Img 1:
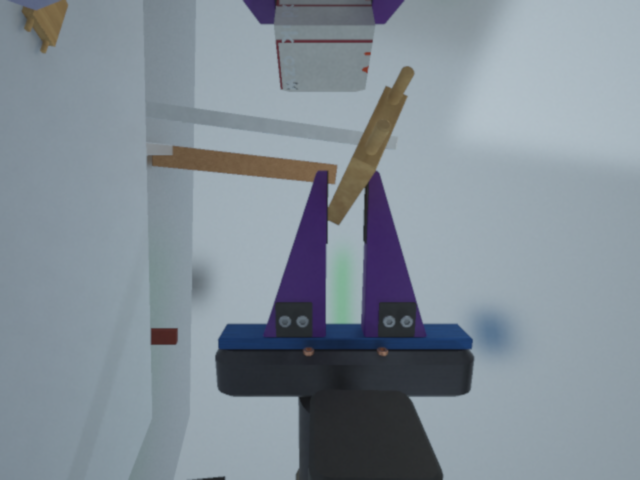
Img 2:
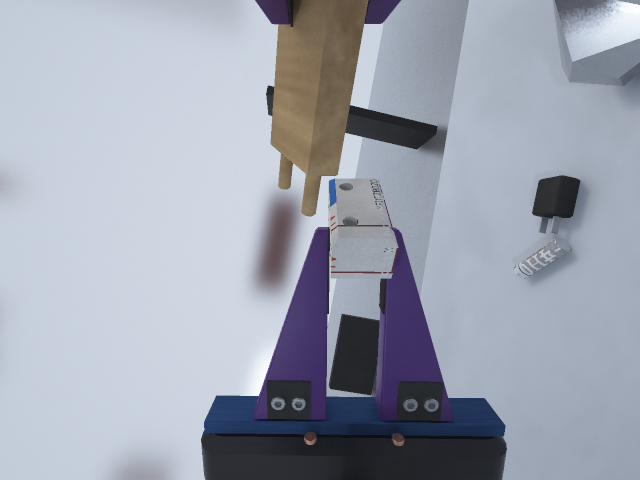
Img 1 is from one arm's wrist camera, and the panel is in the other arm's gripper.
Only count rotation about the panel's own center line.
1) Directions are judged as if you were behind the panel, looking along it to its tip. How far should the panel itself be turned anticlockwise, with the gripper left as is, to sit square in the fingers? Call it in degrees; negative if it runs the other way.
-24.2

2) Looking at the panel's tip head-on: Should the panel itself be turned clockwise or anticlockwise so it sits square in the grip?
Anticlockwise
